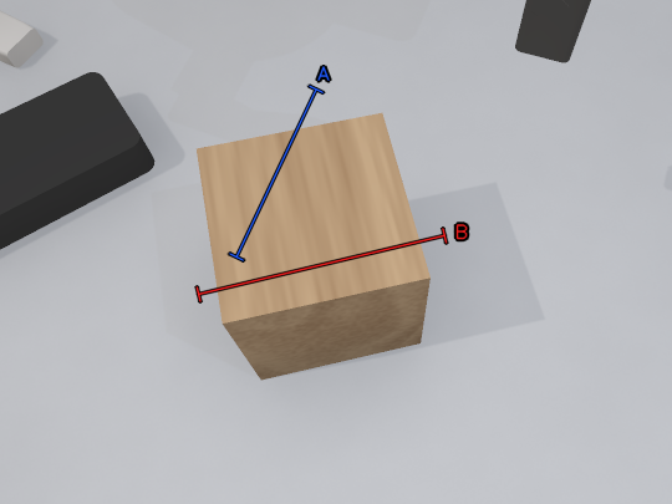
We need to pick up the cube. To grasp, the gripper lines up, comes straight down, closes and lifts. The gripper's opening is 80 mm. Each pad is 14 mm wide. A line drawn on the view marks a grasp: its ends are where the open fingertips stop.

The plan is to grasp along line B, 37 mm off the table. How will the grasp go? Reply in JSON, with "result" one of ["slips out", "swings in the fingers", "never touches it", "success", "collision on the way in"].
{"result": "success"}
